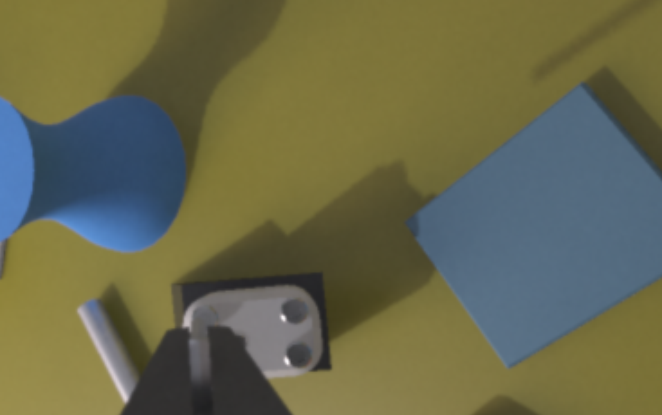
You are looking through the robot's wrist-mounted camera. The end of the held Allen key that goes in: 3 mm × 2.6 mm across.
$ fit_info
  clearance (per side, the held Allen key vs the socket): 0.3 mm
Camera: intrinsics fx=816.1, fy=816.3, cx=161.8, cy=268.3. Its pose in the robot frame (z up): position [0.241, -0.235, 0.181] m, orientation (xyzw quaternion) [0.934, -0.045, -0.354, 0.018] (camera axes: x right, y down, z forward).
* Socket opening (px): (238, 342)
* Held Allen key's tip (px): (198, 324)
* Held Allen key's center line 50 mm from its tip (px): (199, 349)
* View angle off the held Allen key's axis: 4.0°
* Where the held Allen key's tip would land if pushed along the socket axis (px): (209, 315)
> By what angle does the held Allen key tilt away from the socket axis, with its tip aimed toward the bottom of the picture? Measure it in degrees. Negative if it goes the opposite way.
0.8
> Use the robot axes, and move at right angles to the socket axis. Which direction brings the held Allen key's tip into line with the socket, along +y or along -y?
-y
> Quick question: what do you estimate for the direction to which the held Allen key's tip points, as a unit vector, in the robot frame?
[-0.63, 0.00, -0.77]
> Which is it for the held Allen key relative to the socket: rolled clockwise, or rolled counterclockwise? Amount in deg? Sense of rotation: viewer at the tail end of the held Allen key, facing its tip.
Hard to tell from this view: probably between 22.0° clockwise and 10.0° counterclockwise. I'd look again from closer, or from another side.
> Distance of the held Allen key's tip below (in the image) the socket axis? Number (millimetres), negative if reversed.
-6
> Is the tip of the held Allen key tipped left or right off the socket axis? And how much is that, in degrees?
Left, 6.3°
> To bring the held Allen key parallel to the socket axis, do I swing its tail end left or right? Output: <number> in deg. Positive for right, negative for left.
-6.3
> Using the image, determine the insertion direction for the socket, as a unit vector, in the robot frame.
[-0.54, 0.00, -0.84]
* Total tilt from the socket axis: 6.3°
